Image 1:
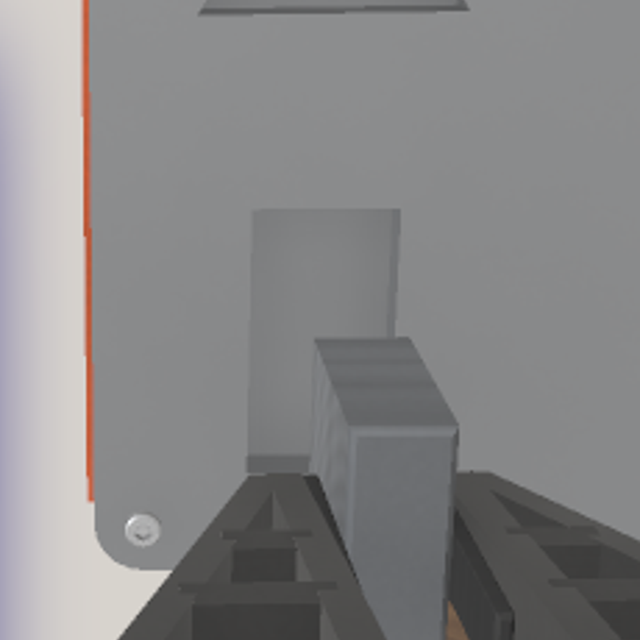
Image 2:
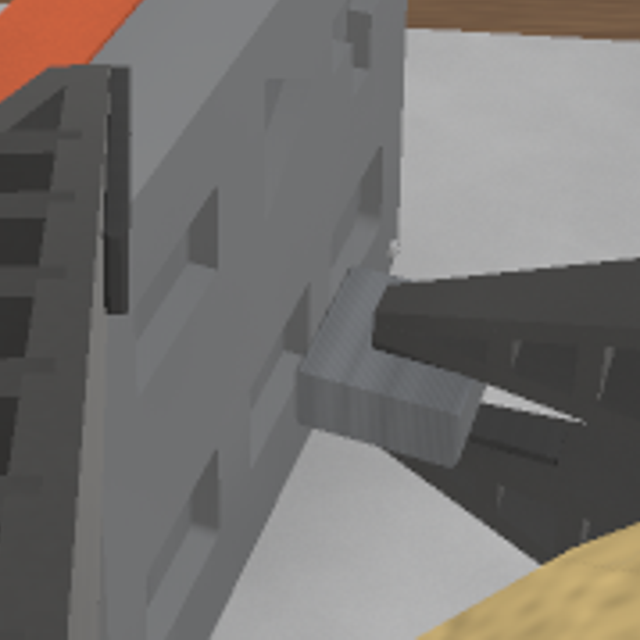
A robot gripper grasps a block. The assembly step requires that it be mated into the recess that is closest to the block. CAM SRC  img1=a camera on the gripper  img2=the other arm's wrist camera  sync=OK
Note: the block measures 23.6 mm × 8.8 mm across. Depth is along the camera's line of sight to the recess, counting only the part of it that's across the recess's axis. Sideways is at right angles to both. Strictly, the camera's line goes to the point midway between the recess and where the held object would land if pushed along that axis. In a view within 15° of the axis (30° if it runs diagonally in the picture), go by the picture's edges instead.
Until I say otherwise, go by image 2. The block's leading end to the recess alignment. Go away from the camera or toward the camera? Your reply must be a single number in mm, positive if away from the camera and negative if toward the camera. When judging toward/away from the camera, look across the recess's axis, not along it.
+1.9

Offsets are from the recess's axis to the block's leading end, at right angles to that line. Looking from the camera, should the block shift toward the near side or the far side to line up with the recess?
Far side

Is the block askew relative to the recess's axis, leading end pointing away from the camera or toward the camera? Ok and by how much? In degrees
0 degrees

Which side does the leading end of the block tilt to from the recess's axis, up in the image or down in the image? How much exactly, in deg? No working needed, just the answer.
0 degrees

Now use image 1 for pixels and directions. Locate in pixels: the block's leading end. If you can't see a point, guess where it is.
(355,452)

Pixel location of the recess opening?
(321,344)

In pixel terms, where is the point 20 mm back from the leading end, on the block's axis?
(394,551)

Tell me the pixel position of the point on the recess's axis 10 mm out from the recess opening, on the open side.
(335,377)

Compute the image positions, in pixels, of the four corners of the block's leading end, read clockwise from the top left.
(319,341), (401,341), (390,557), (311,557)

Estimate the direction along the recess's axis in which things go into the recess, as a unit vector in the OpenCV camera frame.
[0.04, -0.29, 0.96]

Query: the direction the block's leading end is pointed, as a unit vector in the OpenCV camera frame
[0.04, -0.29, 0.96]

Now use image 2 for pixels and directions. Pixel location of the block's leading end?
(322,340)

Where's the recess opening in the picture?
(178,287)

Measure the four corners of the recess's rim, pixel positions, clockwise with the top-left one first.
(217,183), (218,269), (137,399), (134,308)

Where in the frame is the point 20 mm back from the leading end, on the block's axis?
(465,379)

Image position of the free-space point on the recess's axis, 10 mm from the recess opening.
(244,305)

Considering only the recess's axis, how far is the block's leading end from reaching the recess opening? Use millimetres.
22.4 mm

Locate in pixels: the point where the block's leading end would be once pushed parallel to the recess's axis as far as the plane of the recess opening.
(171,300)

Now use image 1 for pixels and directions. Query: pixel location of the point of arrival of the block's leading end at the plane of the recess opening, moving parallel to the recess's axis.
(323,367)
